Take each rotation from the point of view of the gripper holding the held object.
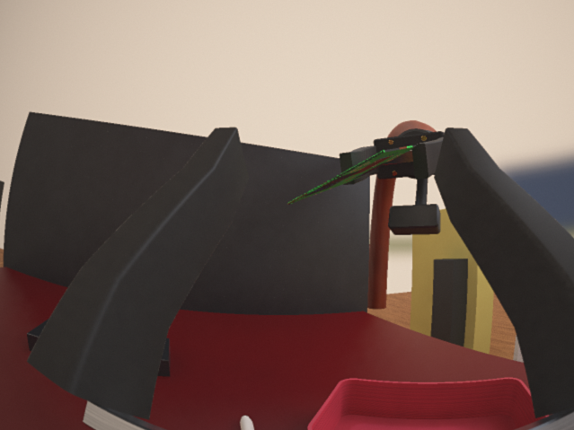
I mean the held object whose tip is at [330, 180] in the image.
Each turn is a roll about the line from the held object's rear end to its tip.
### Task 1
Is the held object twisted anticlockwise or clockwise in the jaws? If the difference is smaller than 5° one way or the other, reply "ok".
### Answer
Clockwise
